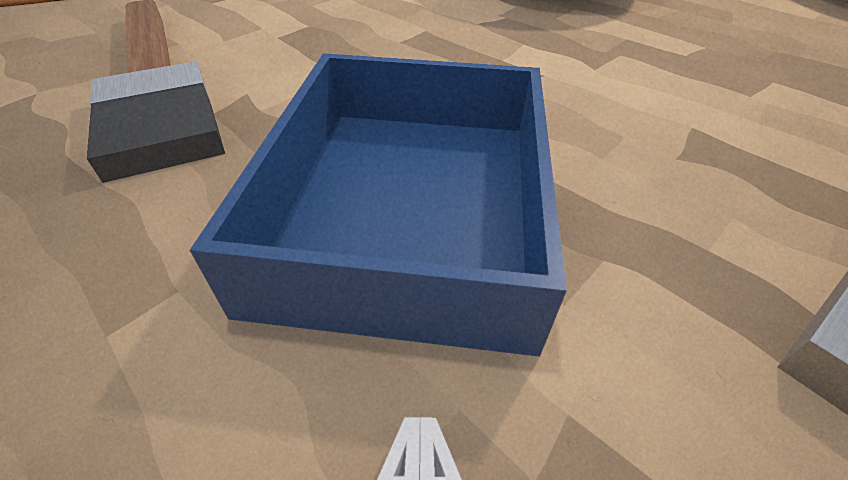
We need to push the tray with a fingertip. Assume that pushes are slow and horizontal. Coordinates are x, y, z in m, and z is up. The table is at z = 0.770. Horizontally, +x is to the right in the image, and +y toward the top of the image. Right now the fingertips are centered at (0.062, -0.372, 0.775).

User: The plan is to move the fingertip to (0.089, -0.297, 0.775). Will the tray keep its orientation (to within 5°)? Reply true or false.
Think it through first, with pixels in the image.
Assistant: The push goes from (420, 427) to (497, 217).
In the image, it goes mostly up.
The center of mass is at (409, 184). Projected to the push's height, it's at (409, 195).
The push's line passes right of the center of mass.
Pushing up, right of the center of mass, turns it counterclockwise.
Answer: false
